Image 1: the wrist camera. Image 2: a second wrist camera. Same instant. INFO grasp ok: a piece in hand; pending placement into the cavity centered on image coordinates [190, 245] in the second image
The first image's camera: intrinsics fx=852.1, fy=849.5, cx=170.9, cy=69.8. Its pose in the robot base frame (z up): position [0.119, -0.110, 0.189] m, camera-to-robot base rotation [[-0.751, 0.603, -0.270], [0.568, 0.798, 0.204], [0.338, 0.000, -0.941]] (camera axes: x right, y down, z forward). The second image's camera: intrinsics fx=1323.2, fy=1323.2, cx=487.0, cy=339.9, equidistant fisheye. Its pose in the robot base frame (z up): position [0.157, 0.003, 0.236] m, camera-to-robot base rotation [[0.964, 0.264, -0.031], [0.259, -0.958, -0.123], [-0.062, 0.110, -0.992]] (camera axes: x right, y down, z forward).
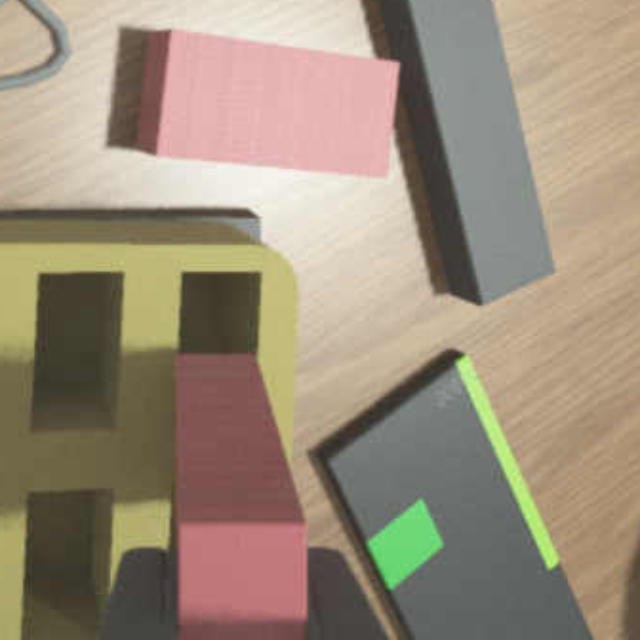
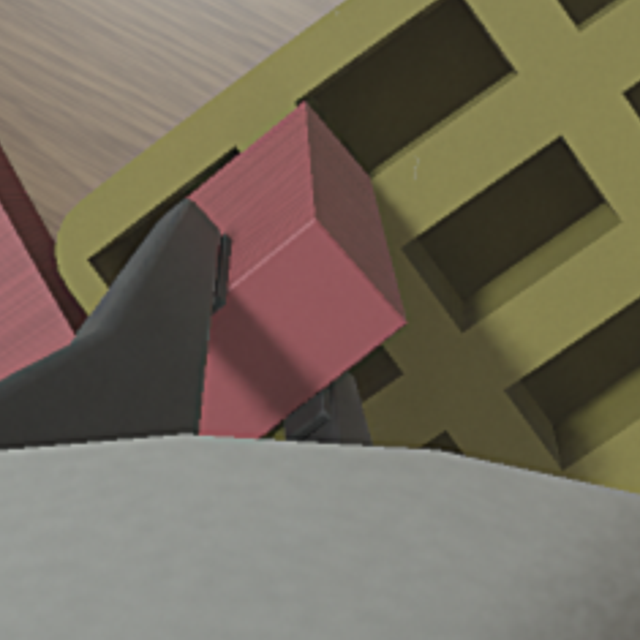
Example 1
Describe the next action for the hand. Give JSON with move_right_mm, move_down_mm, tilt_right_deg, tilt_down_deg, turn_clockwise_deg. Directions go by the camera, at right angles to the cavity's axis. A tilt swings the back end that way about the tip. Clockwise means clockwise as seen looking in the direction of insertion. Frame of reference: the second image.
{"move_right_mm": -13.1, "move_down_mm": 7.9, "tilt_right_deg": -8, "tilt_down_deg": -9, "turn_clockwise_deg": 3}
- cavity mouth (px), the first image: (218, 348)
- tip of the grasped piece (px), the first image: (215, 429)
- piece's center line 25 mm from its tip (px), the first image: (222, 490)
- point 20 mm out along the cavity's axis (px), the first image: (246, 382)
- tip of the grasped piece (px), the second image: (262, 200)
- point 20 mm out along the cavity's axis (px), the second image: (164, 265)
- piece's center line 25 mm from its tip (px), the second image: (260, 247)
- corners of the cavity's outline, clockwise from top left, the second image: (86, 259), (235, 145), (298, 231), (148, 342)
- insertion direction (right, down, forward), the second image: [-0.02, -0.22, 0.98]
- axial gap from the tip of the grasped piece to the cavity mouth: 4.4 mm
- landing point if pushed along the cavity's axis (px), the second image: (266, 197)
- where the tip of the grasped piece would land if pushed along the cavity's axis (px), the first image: (210, 421)
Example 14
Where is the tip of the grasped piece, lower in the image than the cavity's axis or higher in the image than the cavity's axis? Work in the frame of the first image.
lower
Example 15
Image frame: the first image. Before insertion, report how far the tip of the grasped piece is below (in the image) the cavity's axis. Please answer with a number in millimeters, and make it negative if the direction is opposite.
15.2
